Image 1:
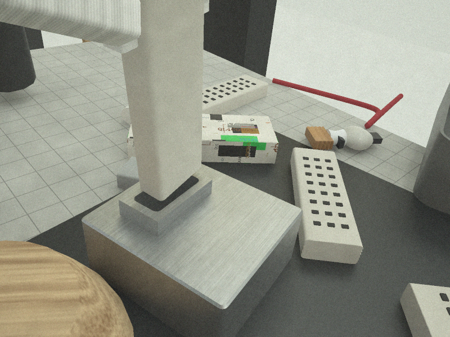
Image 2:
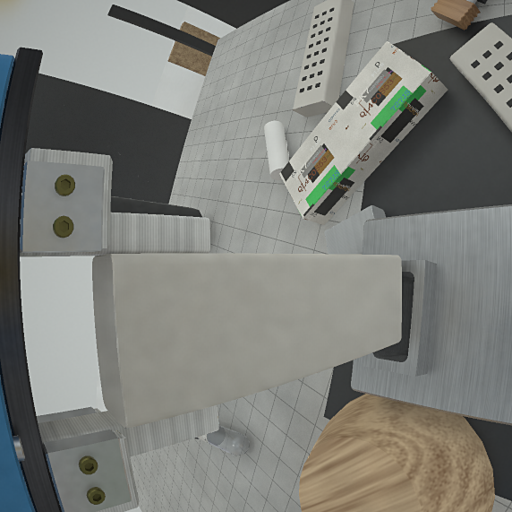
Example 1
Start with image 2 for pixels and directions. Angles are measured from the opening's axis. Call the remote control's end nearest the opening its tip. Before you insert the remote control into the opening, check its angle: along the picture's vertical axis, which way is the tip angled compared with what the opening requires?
Up
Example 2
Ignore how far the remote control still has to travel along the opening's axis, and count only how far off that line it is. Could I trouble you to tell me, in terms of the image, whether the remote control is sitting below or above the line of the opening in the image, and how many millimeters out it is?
Above, 7.3 mm
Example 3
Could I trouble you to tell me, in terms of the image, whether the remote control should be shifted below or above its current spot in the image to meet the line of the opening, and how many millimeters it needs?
Below, 7.3 mm
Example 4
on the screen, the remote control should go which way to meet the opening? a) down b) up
a
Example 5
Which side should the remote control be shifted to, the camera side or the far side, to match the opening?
The camera side, 3.3 mm.
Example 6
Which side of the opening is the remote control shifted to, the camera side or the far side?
The far side, 3.3 mm.
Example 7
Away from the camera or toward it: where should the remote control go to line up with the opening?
Toward it
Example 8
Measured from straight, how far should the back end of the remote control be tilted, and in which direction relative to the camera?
4.2°, away from the camera
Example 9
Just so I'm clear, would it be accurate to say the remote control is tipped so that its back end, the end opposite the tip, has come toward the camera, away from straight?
Yes
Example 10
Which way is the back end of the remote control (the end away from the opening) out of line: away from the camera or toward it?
Toward it
